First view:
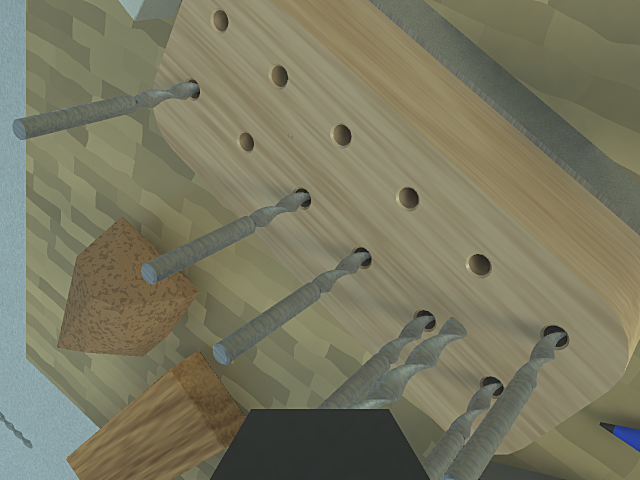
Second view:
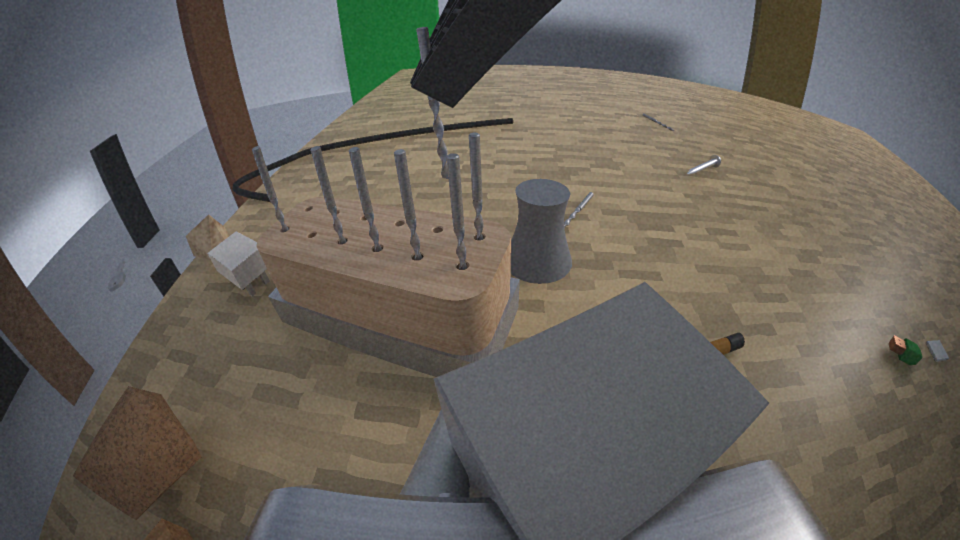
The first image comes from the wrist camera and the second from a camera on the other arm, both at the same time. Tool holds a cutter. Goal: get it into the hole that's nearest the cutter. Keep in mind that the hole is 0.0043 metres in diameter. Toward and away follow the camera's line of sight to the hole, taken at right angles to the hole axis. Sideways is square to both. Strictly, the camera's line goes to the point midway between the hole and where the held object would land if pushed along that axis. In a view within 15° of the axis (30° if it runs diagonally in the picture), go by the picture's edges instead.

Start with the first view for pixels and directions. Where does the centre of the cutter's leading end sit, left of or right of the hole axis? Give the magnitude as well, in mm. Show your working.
Leading end at (458, 326), hole at (478, 265)
Gap along the axis ≈ 22.5 mm
Pushed straight in, it lands at (510, 271)
Its miss has a component of 26.7 px right
Scale that way ≈ 5.65 px/mm
Offset = 26.7 / 5.65 = 4.7 mm
Answer: 4.7 mm right
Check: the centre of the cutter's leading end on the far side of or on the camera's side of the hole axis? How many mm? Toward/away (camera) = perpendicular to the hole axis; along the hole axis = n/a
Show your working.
The first view: leading end at (458, 326), hole at (478, 265)
The second view: leading end at (446, 177), hole at (437, 229)
Let g be the gap along the axis, d the offset away from the first view's camera, and s the offset to the right in the first view
s ≈ 4.7 mm
In the first view it looks 8.7 mm out along the axis: 0.53 g + 0.84 d - 0.03 s = 8.7
In the second view it looks 19.1 mm out along the axis: 0.82 g - 0.5 d - 0.27 s = 19.1
Solving: g = 22.6 mm, d = -3.7 mm
Answer: 3.7 mm to the camera's side
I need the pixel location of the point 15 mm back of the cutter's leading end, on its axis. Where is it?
(406, 373)
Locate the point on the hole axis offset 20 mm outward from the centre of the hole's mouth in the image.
(429, 312)
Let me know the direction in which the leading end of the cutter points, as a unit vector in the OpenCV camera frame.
[0.63, -0.32, 0.71]
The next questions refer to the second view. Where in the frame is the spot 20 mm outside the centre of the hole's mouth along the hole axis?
(432, 186)
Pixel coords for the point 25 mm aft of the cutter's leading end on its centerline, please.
(436, 116)
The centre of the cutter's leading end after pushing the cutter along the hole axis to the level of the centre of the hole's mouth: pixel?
(451, 225)
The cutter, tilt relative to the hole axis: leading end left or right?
Right
